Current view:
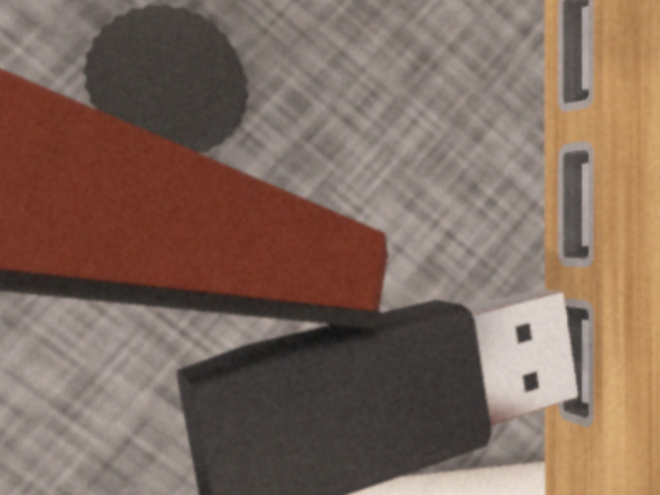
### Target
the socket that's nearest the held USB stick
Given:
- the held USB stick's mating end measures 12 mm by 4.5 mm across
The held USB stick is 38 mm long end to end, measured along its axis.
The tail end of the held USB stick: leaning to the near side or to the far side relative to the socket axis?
Far side
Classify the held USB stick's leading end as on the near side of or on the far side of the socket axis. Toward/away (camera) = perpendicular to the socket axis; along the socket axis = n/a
Near side
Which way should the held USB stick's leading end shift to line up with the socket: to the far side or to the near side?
Far side
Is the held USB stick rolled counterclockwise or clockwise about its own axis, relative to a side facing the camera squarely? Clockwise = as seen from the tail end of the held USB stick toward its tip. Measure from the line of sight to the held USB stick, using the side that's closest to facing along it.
Clockwise
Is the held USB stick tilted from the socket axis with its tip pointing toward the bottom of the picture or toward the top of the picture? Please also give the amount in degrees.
9° up
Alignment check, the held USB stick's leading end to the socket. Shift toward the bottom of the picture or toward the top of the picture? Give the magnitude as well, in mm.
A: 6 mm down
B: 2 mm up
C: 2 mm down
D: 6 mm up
C
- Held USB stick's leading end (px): (560, 341)
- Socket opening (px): (575, 361)
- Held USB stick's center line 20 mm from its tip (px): (391, 391)
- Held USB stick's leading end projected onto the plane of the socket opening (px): (591, 338)
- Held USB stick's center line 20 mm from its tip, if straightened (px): (392, 358)
